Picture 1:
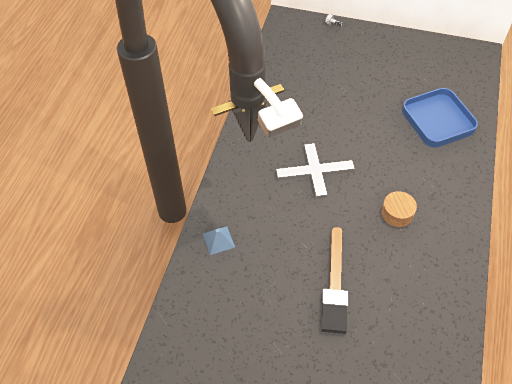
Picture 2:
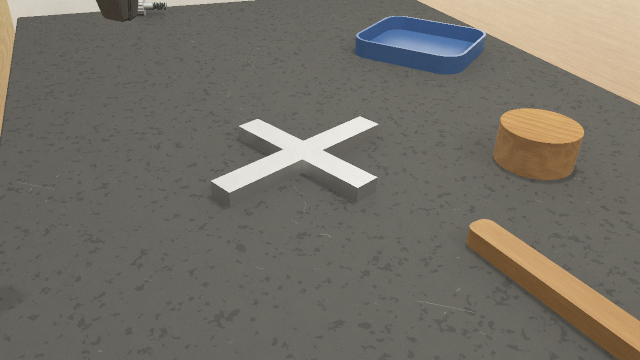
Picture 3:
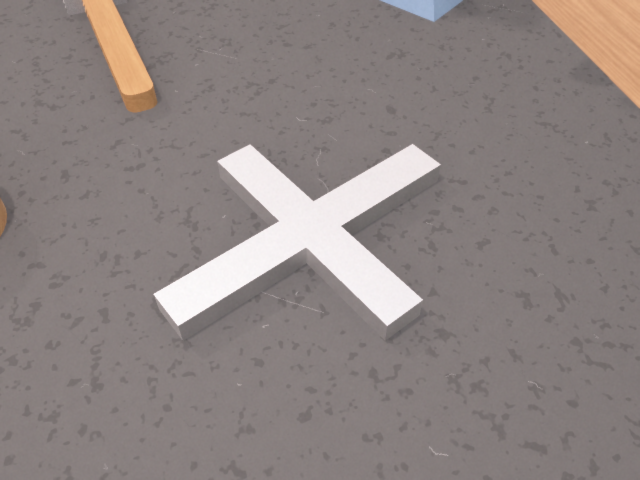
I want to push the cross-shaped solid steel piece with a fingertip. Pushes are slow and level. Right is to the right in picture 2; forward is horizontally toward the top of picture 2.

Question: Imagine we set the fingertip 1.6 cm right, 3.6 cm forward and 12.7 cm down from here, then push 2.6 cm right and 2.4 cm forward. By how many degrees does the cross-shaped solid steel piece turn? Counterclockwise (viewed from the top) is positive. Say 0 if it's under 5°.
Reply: 0
